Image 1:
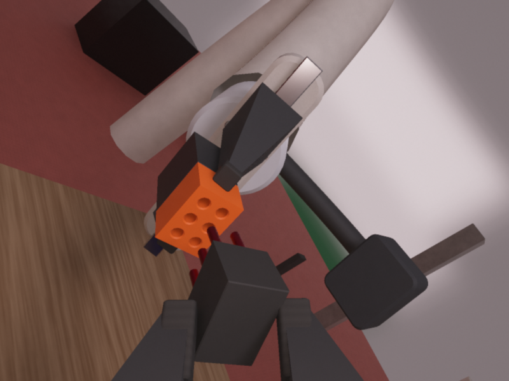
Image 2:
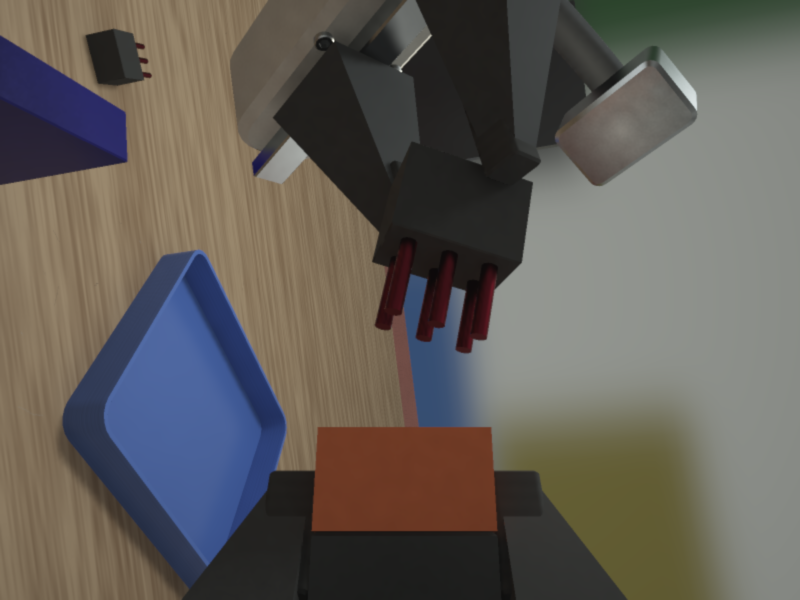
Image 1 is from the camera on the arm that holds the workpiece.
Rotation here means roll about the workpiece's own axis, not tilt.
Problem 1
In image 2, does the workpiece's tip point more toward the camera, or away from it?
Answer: Toward
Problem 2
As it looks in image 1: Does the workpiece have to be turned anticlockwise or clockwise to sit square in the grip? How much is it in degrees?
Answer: Anticlockwise, 23°
